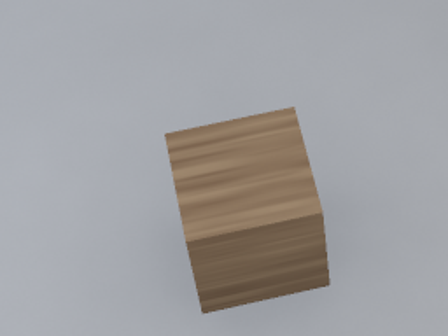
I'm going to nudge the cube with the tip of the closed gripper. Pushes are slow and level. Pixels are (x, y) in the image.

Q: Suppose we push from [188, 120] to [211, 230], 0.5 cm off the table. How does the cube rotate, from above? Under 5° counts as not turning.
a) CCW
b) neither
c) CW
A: a
